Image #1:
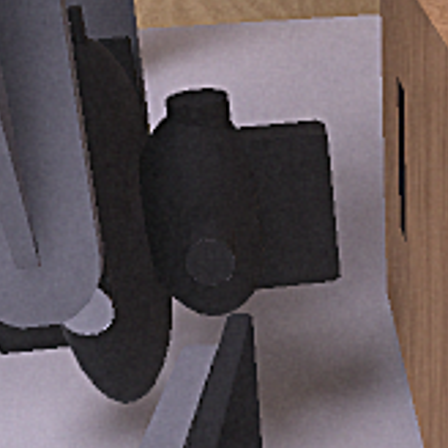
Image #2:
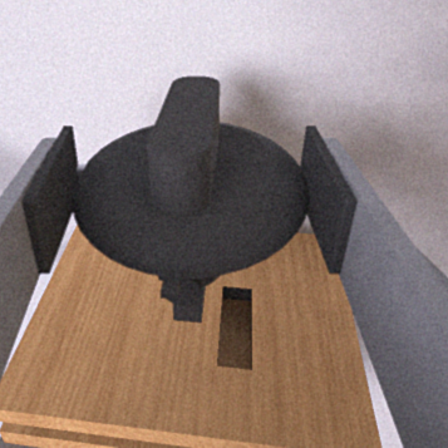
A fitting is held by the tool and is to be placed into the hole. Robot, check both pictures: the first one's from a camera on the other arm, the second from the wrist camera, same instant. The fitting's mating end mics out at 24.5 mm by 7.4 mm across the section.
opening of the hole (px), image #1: (401, 161)
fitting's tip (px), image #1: (332, 201)
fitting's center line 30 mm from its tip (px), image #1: (144, 220)
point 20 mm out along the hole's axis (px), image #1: (284, 167)
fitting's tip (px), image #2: (193, 286)
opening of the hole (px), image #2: (236, 324)
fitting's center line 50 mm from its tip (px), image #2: (189, 131)
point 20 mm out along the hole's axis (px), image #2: (239, 278)
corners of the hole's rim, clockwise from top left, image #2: (222, 286), (252, 288), (252, 370), (216, 366)
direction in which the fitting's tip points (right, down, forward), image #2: [0.02, 0.86, 0.51]
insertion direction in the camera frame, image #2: [0.01, 0.84, 0.54]
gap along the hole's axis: 13 mm
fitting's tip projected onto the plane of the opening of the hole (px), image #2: (193, 314)
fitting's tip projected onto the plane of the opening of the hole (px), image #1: (410, 197)

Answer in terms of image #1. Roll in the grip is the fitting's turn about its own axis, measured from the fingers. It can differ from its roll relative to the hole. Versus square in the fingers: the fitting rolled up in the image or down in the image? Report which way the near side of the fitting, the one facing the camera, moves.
down

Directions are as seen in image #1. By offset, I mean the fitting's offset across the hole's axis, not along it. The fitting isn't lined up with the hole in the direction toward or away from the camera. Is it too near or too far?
Too near

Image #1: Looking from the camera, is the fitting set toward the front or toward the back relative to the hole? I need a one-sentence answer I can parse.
It is set toward the front.

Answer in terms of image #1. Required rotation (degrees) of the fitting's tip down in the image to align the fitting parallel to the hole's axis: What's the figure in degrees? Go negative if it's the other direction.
3

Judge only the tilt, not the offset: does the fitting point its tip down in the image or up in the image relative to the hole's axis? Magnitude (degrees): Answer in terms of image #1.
up, 3°

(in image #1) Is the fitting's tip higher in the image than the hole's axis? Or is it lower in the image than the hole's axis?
lower

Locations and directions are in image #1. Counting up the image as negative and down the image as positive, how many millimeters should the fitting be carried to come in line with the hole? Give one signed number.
-6 mm

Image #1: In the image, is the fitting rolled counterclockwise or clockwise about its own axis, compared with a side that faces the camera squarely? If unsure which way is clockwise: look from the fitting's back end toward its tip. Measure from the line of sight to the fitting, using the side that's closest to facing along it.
clockwise

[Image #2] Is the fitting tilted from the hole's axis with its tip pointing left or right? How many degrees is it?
right, 1°

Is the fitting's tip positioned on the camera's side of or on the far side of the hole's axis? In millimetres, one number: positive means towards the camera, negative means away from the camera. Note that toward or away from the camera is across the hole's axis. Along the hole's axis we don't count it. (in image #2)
-2
